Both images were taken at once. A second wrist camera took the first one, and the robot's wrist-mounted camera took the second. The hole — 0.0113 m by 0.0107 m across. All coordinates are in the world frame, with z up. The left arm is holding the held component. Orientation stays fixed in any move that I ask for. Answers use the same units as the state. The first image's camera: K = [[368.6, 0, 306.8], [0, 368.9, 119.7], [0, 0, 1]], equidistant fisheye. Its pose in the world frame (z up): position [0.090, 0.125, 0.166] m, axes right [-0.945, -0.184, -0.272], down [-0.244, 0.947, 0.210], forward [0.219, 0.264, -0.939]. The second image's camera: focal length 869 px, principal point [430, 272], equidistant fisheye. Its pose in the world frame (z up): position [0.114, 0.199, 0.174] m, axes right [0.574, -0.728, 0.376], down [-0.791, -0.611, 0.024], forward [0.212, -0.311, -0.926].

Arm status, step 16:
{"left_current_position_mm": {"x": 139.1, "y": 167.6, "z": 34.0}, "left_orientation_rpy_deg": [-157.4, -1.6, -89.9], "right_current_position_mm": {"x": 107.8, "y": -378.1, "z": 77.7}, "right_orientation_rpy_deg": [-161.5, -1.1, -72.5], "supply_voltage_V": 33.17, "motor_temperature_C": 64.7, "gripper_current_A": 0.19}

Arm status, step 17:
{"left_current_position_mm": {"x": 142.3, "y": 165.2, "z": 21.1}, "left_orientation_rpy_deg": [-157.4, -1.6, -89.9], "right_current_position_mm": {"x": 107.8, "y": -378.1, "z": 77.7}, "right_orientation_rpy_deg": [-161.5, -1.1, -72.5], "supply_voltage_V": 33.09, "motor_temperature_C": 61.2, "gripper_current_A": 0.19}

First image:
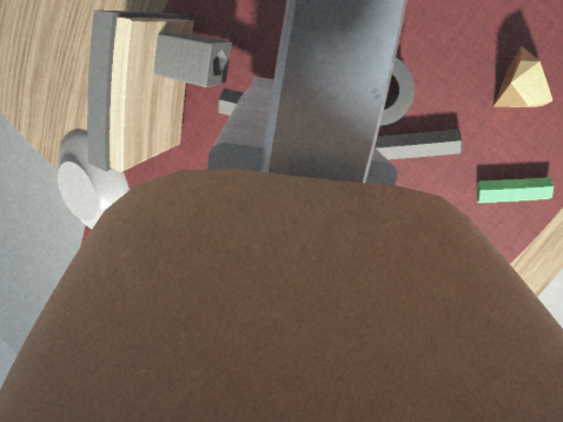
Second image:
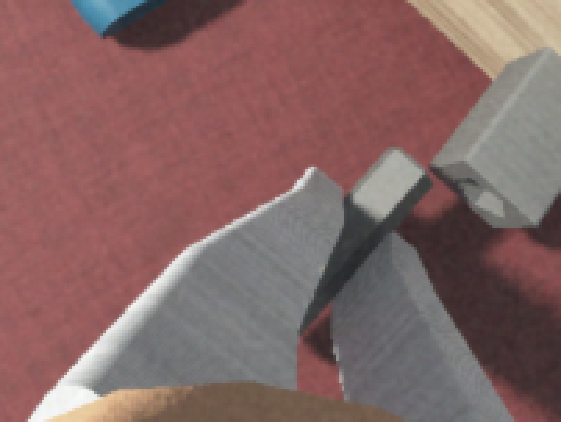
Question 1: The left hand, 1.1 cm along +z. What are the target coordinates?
{"x": 142.3, "y": 165.2, "z": 32.1}
